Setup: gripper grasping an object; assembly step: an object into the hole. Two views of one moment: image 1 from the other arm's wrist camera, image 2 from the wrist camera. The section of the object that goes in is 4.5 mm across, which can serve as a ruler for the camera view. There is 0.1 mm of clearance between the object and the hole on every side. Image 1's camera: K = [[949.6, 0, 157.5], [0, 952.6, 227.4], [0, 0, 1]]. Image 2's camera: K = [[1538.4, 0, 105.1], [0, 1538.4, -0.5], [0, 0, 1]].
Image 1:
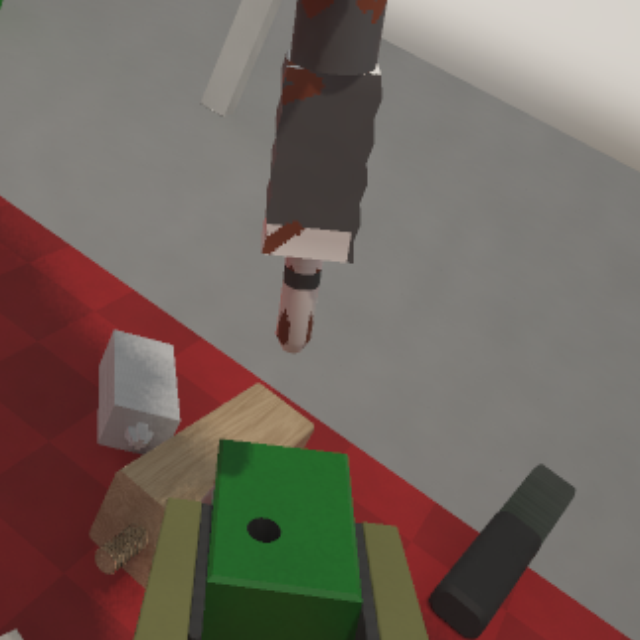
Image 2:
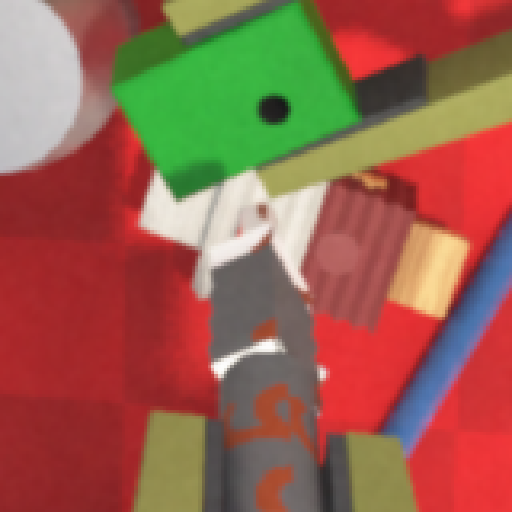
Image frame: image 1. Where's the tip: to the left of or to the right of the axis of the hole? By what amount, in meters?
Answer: Right, 0.0002 m
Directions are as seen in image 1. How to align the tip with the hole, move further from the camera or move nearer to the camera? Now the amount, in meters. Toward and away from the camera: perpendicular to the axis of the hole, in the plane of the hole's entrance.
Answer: Nearer, 0.0028 m
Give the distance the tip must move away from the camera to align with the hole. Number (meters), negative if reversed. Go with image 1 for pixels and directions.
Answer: -0.0028
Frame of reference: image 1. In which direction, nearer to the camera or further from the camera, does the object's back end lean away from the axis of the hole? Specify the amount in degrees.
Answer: 0°
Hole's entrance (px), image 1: (263, 529)
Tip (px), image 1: (291, 347)
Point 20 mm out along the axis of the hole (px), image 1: (280, 414)
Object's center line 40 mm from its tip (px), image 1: (335, 42)
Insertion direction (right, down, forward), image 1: [-0.06, 0.89, 0.45]
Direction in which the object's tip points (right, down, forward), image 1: [-0.06, 0.89, 0.45]
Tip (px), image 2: (258, 211)
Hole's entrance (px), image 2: (273, 109)
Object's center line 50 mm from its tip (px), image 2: (269, 467)
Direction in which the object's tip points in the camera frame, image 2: [0.07, -0.35, 0.93]
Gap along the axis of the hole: 0.0286 m
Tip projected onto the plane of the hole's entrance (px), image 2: (254, 115)
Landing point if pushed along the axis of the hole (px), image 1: (267, 516)
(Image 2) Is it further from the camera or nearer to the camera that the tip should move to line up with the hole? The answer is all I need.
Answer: Nearer
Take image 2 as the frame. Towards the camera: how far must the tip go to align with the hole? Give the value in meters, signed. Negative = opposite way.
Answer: +0.0007
